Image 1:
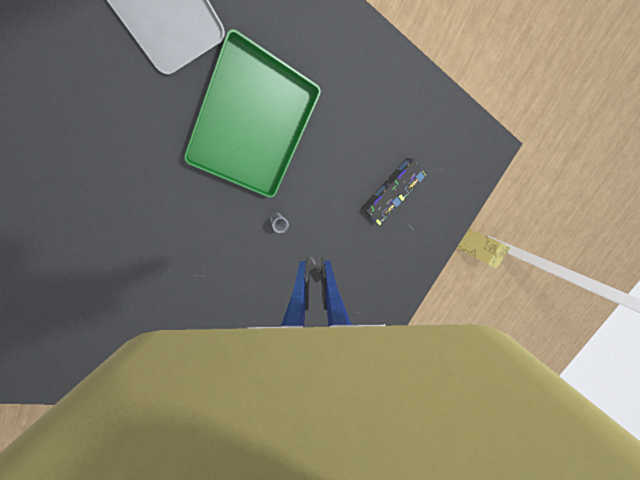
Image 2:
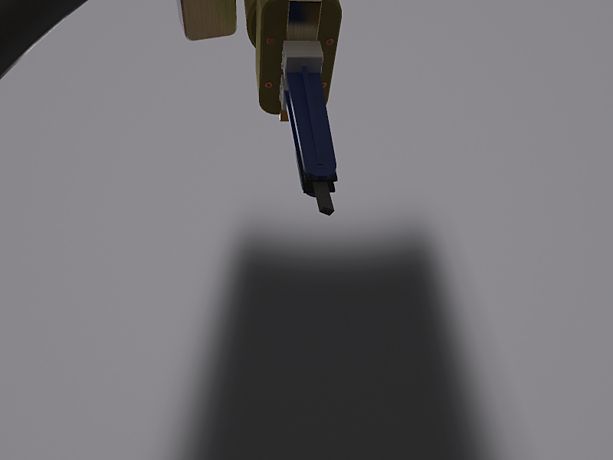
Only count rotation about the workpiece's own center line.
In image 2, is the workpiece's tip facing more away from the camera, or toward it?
Toward
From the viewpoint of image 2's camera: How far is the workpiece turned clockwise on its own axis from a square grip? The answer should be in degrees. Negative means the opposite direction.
+31.1
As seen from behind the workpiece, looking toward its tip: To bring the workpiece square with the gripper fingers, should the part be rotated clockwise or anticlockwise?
Clockwise
